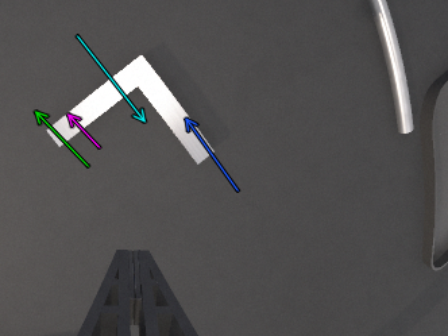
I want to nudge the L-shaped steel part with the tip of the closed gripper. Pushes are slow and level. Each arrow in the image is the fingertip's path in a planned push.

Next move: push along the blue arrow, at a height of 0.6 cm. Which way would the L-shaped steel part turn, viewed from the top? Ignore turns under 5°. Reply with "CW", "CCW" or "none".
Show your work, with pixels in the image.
The push goes from (237, 190) to (186, 119).
In the image, it goes mostly up.
The center of mass is at (135, 109).
The push's line passes right of the center of mass.
Pushing up, right of the center of mass, turns it counterclockwise.
Answer: CCW
